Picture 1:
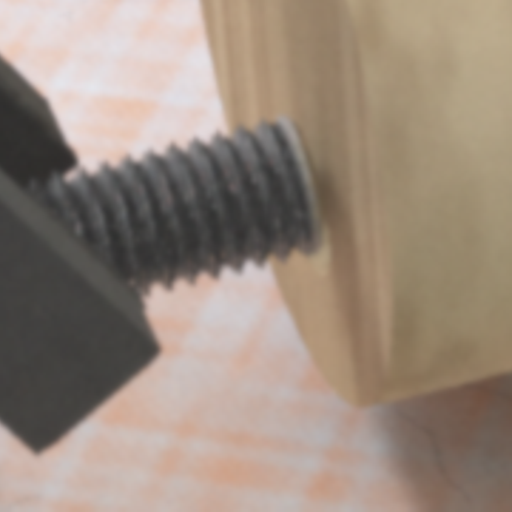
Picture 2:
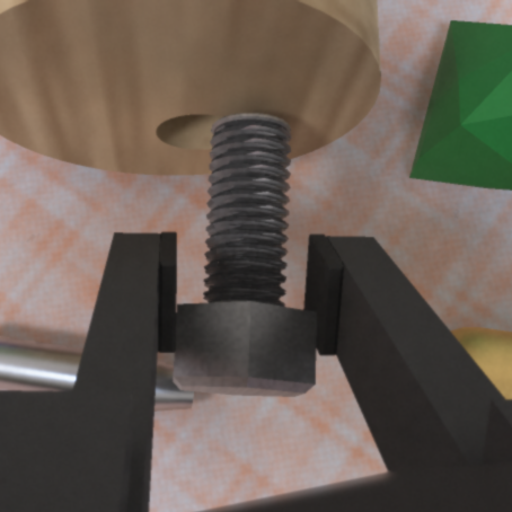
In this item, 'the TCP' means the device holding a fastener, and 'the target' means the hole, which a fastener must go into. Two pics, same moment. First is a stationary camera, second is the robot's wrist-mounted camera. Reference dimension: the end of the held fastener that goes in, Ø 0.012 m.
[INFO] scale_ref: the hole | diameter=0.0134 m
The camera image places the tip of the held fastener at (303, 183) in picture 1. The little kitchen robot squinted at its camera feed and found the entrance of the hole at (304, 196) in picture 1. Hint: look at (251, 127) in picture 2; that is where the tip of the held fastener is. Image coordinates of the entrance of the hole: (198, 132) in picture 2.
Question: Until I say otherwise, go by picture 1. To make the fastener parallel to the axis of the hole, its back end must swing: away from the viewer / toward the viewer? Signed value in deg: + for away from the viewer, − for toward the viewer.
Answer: -4

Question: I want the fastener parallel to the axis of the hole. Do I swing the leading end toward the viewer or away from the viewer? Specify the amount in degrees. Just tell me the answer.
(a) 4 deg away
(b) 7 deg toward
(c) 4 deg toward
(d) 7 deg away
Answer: a

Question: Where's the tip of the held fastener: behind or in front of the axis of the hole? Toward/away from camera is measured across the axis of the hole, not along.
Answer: In front

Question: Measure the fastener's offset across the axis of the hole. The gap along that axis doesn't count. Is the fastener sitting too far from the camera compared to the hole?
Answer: No

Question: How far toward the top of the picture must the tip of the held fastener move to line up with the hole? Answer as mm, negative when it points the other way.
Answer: -1.0

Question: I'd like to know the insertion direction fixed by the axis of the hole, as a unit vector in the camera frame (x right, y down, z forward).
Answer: [0.95, -0.18, 0.24]

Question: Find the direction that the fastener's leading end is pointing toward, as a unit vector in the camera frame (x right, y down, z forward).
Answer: [0.96, -0.21, 0.18]

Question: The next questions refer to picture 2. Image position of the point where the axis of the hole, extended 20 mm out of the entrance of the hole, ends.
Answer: (197, 256)

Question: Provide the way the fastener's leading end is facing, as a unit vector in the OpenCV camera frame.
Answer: [0.06, -0.98, 0.20]

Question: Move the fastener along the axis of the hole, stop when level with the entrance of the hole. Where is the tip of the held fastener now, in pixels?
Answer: (251, 114)

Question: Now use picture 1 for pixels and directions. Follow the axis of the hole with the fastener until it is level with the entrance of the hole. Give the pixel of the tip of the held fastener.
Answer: (326, 177)
